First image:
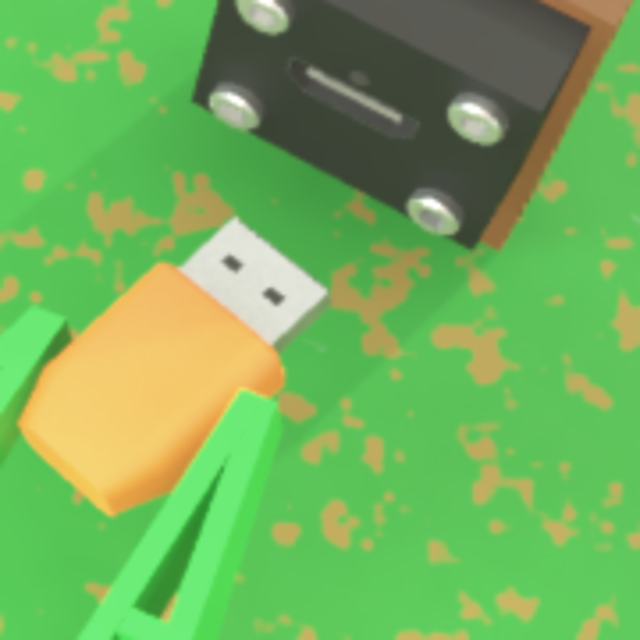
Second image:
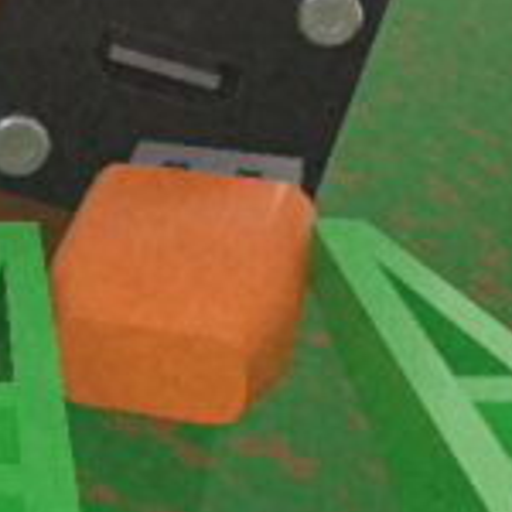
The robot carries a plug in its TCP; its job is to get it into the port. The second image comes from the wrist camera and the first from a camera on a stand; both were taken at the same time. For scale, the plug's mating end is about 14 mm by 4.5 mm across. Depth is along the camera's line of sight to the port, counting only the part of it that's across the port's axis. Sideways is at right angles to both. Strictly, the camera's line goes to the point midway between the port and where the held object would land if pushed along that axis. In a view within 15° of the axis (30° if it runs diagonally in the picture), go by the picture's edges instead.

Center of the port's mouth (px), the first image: (350, 101)
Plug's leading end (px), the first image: (285, 263)
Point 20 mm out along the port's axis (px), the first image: (262, 242)
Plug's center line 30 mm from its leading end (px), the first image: (80, 454)
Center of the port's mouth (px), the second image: (165, 69)
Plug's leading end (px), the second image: (219, 172)
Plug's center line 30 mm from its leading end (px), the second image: (151, 354)
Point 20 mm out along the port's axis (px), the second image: (194, 143)
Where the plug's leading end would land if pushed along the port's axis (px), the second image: (188, 96)
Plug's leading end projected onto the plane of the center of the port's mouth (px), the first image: (372, 122)
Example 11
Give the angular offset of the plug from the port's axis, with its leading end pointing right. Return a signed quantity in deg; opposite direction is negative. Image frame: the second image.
18.0
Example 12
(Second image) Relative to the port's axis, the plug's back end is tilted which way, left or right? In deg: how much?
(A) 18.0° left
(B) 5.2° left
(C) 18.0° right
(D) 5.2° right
A
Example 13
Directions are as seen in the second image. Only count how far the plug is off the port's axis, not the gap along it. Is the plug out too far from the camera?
Yes
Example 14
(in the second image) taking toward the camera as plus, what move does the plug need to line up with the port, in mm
+3.4 mm
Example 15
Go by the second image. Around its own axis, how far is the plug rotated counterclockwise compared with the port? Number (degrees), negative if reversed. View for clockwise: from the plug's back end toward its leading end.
17.6
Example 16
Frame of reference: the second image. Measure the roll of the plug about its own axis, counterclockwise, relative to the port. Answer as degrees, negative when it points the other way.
17.6
